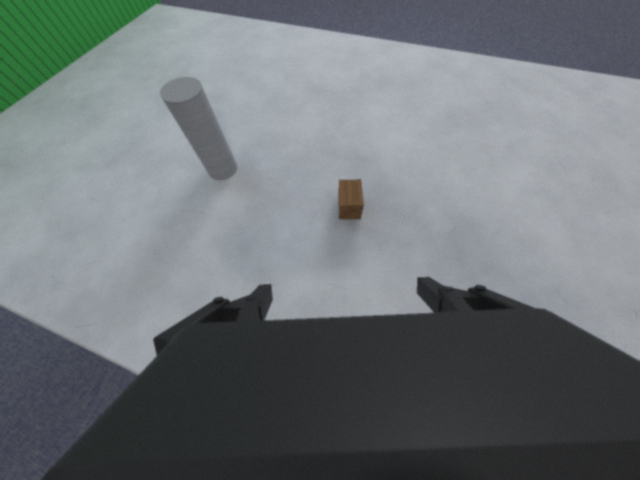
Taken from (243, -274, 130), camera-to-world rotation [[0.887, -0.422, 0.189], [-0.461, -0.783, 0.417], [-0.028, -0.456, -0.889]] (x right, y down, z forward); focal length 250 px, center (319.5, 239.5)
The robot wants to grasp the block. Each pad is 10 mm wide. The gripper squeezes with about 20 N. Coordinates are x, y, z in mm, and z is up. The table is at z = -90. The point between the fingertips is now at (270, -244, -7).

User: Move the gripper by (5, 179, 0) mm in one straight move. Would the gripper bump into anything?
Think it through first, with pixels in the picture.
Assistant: Path of the gripper's tip: (344, 288) to (245, 106)
Height above the table: 83 mm to 83 mm
After 170 mm, a finger hits the cylinder at (192, 109).
Answer: Yes
